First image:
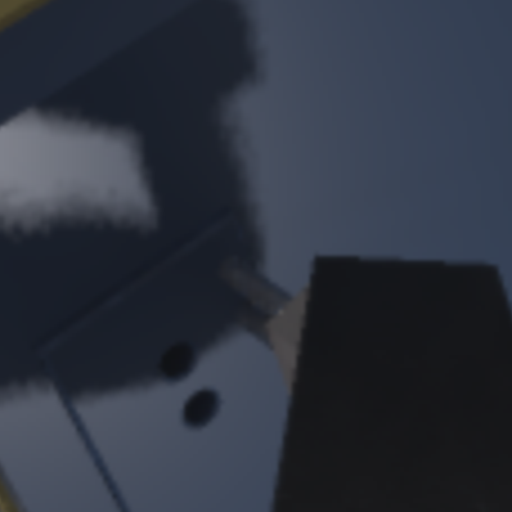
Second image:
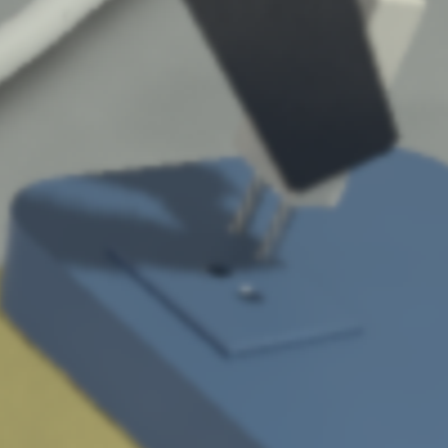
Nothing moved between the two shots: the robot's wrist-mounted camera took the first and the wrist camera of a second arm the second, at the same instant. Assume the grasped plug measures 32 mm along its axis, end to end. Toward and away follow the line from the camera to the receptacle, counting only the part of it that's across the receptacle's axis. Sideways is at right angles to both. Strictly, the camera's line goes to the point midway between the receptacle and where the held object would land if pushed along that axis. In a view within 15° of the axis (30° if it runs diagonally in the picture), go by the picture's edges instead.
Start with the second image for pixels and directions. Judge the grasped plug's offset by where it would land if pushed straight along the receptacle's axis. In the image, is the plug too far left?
No
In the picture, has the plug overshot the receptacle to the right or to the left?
It has overshot to the right.
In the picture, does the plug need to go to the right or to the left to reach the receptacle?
It needs to go to the left.
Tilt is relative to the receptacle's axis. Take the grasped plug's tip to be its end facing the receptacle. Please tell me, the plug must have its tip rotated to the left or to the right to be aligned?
To the right.
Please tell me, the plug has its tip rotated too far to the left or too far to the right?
Too far to the left.
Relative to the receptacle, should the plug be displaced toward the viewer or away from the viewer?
Toward the viewer
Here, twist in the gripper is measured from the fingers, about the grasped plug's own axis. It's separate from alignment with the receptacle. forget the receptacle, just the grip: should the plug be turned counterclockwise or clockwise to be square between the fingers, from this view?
clockwise
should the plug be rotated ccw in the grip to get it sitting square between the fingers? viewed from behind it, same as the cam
no
